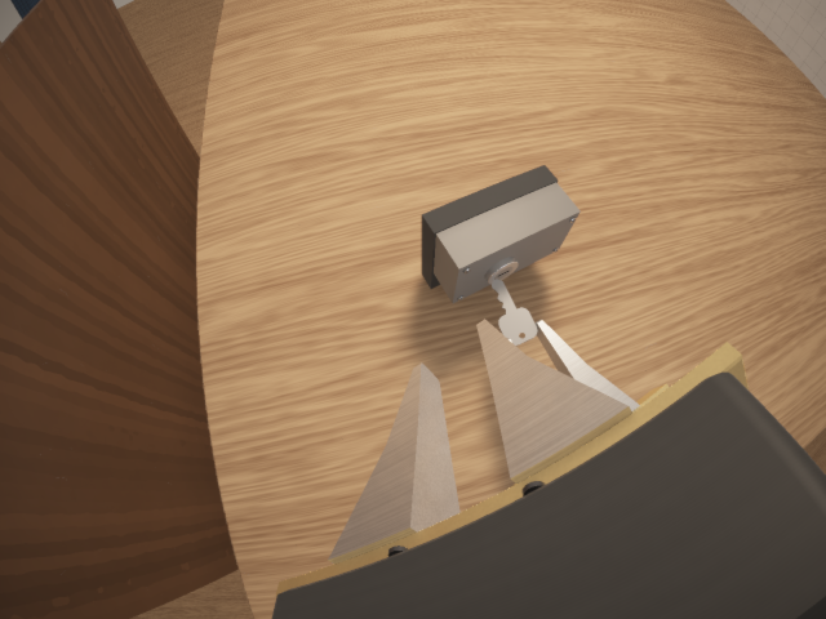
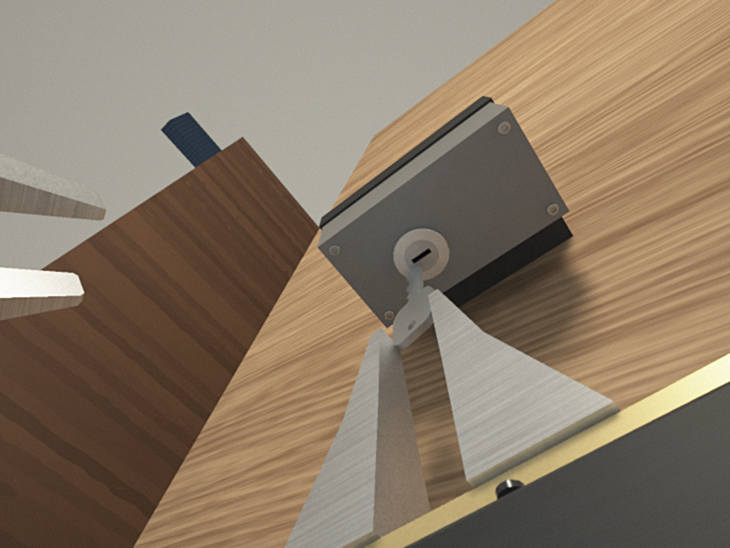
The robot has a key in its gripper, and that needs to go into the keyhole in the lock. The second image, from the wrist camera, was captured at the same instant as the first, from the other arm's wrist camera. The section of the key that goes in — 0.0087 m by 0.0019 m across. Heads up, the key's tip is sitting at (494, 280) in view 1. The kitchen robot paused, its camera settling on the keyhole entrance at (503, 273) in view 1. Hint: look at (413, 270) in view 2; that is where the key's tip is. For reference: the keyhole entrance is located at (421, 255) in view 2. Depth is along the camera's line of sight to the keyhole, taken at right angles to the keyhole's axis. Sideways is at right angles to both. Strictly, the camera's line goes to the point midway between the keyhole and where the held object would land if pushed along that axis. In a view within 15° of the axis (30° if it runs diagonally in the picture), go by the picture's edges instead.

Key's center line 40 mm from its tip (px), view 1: (521, 334)
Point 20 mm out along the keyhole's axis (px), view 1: (520, 298)
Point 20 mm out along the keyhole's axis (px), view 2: (427, 275)
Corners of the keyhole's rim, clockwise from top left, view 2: (411, 259), (428, 247), (431, 251), (414, 263)
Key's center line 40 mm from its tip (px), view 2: (414, 325)
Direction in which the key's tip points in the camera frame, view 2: [0.09, -0.49, 0.87]
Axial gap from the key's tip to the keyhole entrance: 0.3 mm
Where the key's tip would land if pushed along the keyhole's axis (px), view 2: (413, 270)
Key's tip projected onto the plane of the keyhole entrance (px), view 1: (494, 279)

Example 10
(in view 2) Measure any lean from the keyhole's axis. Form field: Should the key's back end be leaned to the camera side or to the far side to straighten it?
The back end should be leaned 3° to the camera side.

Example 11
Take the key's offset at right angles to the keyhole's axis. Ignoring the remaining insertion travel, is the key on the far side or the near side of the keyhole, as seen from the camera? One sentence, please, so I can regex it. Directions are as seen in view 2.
It is on the far side.

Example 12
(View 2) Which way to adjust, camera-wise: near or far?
Near.

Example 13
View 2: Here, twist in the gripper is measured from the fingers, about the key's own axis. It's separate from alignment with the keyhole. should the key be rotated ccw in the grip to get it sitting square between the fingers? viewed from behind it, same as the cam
no

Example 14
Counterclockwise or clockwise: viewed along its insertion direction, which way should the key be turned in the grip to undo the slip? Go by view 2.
It should be turned clockwise in the grip.

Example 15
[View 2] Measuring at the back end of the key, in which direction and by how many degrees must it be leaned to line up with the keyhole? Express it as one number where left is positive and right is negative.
-6°

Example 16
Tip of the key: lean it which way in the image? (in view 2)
Left

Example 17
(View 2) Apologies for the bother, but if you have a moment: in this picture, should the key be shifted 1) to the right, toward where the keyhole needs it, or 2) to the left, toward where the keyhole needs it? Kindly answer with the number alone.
1

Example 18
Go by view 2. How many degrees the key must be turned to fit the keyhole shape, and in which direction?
14° clockwise
